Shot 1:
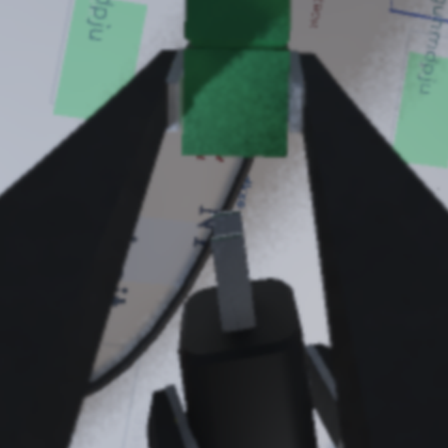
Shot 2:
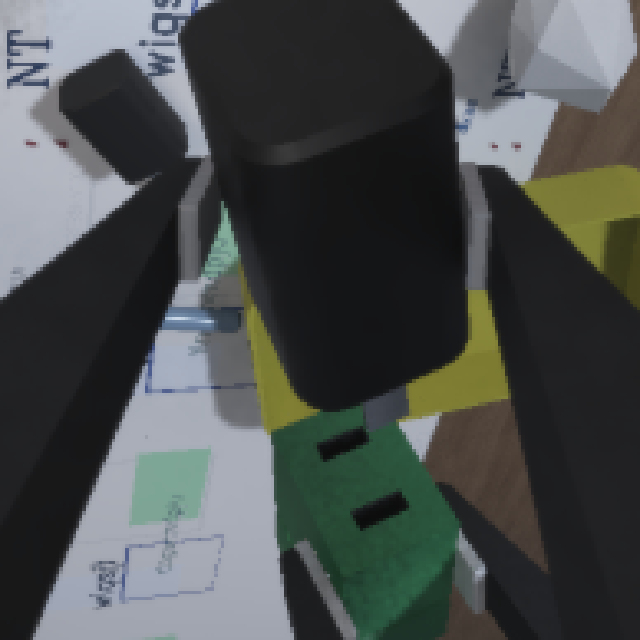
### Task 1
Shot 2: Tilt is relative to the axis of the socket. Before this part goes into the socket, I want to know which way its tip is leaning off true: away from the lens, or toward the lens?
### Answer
Away from the lens
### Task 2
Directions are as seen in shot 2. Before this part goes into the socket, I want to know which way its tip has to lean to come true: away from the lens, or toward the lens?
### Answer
Toward the lens
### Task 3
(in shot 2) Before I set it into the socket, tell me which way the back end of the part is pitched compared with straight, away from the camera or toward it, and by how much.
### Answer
Toward the camera by 6.1°
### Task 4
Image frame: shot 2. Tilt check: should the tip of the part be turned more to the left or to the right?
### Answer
left
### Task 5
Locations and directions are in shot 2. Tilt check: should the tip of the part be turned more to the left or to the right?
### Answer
left
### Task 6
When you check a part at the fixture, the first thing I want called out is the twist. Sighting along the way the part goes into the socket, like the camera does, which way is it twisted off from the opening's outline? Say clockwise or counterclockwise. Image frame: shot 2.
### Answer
clockwise
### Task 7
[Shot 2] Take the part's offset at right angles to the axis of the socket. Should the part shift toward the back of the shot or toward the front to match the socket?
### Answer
Toward the front
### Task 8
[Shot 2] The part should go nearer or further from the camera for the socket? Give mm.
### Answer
Nearer, 2.1 mm.
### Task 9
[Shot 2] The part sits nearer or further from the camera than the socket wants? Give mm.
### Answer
Further, 2.1 mm.
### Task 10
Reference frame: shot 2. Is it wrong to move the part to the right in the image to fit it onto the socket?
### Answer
Yes
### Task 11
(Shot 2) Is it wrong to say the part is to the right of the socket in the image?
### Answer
No
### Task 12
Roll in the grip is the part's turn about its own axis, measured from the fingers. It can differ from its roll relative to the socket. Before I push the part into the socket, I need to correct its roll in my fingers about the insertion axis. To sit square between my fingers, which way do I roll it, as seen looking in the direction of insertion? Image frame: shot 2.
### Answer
Clockwise
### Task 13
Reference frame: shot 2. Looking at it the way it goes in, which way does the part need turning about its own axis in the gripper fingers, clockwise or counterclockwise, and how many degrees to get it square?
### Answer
24.5° clockwise
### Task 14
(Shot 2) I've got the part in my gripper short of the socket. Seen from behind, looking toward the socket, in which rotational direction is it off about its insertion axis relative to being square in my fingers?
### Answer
Counter-clockwise
